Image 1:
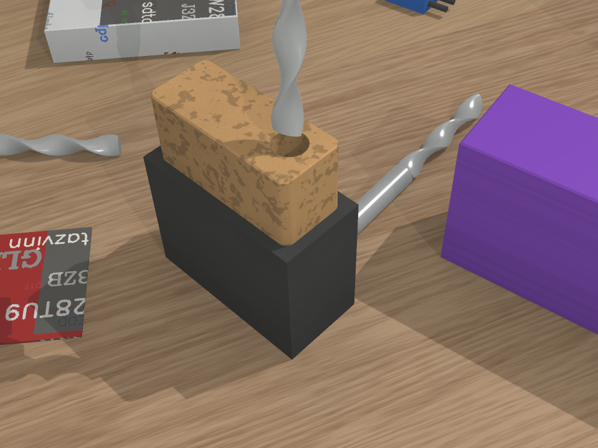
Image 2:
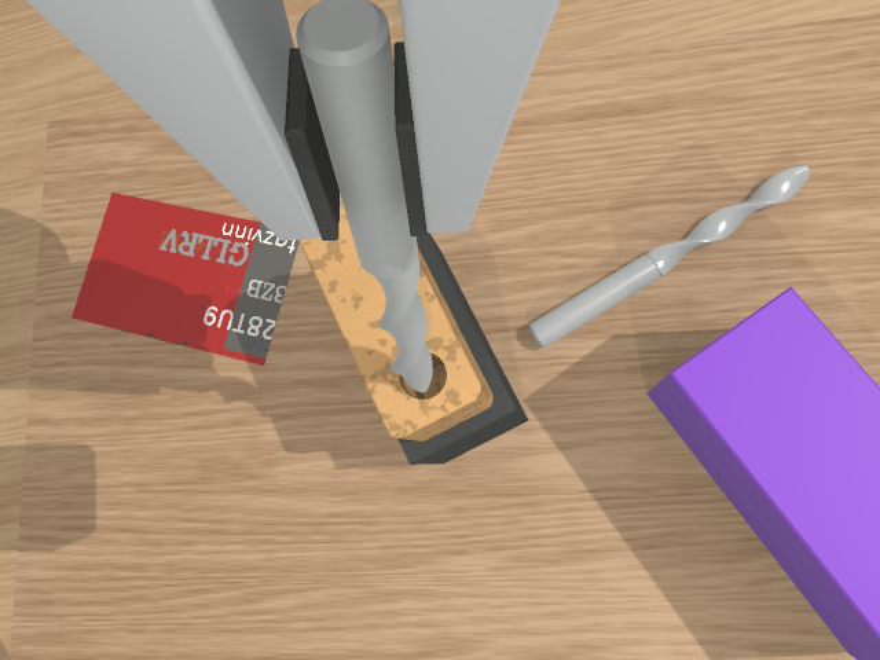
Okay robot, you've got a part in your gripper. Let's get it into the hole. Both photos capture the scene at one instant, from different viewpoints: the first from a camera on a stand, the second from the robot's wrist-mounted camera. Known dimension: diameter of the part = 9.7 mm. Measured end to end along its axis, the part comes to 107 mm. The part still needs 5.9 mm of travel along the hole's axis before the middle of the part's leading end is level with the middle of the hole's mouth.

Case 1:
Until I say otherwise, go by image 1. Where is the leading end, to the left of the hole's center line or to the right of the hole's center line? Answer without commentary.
left
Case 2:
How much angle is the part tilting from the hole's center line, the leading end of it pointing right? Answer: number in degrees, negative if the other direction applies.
-3.6
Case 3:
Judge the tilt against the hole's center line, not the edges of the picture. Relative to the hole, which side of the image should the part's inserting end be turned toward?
Right
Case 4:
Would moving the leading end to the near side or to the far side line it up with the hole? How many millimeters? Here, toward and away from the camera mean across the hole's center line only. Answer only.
1.2 mm to the far side
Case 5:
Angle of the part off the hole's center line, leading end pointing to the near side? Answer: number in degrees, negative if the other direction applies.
15.1
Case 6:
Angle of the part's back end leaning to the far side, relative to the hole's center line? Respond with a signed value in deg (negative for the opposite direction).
15.1
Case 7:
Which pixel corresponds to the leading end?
(287, 131)
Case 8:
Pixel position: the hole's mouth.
(289, 143)
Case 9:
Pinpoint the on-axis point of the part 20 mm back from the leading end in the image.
(288, 68)
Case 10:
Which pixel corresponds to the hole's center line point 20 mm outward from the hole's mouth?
(287, 91)
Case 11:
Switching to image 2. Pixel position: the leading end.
(413, 376)
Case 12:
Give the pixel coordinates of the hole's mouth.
(423, 375)
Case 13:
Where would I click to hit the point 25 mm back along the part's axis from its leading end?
(405, 335)
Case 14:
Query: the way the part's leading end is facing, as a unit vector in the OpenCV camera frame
[0.04, 0.40, 0.92]
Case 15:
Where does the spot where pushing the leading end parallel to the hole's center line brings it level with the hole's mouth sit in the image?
(418, 379)
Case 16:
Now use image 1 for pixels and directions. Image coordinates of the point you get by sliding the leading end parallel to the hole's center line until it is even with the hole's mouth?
(287, 146)
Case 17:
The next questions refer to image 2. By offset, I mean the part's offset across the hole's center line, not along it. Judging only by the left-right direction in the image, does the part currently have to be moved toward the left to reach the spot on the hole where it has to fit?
No
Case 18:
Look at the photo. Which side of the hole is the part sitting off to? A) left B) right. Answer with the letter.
A
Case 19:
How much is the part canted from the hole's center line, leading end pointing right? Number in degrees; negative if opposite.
-8.0
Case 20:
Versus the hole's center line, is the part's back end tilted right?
yes
